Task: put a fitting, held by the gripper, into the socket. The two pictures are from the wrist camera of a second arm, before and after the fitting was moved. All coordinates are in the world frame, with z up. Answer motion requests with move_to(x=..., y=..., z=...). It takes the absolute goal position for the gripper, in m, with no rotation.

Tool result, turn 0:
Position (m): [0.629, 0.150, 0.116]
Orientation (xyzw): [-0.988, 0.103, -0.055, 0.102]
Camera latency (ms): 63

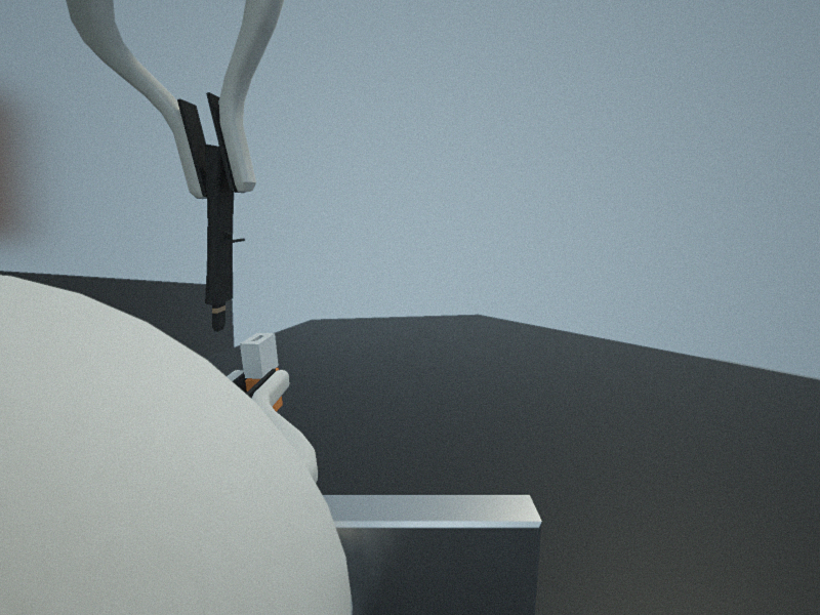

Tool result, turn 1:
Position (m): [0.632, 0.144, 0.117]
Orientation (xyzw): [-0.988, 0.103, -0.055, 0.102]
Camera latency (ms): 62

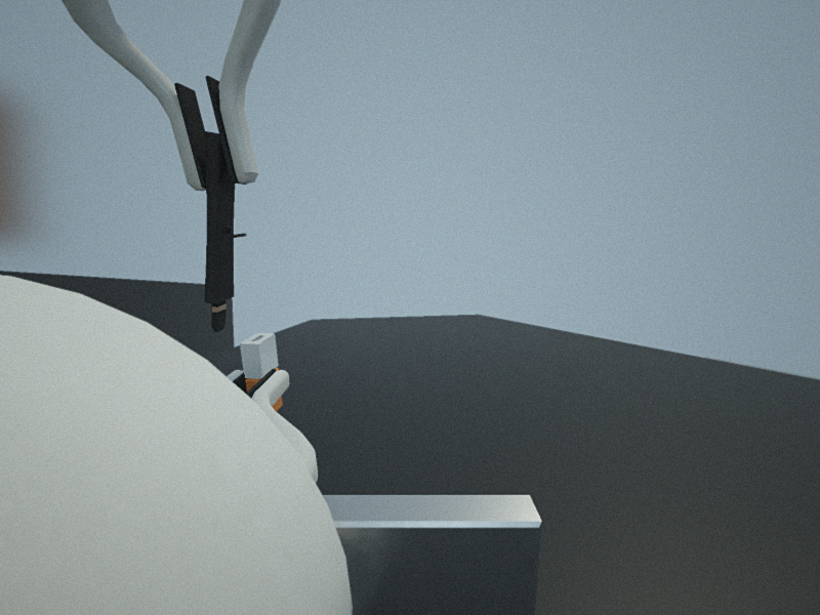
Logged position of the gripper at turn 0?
[0.629, 0.150, 0.116]
